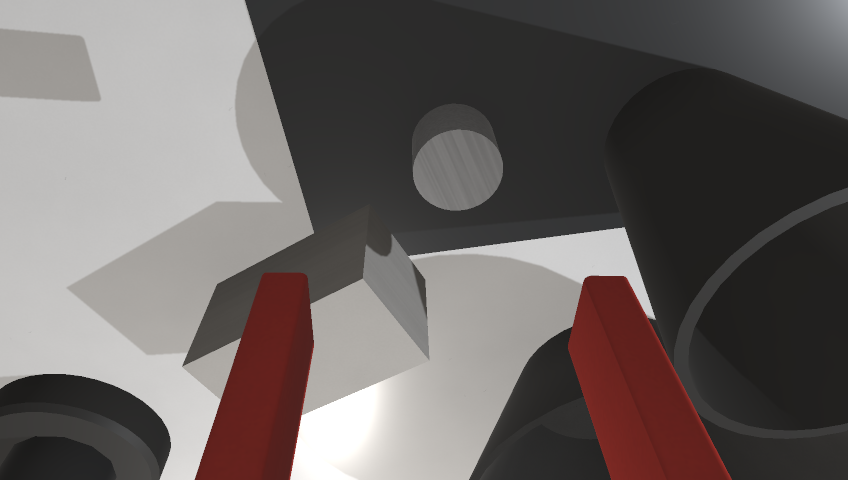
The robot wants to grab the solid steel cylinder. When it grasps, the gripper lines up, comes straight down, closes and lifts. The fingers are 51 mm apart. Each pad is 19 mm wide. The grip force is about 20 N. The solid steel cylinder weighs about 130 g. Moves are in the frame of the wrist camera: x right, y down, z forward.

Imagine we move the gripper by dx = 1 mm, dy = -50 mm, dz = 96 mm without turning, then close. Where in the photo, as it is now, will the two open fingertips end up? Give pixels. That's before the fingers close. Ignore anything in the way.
(365, 138) and (507, 141)

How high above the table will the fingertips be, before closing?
7 mm

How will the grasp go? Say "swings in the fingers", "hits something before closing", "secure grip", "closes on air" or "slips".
secure grip

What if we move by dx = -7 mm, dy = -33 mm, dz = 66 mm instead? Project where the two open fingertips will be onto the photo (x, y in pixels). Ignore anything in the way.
(330, 177) and (496, 180)

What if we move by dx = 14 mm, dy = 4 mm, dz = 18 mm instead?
(389, 318) and (614, 320)

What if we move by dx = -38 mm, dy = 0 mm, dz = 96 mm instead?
(255, 278) and (398, 279)

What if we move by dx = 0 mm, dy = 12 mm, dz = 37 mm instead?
(339, 342) and (537, 343)
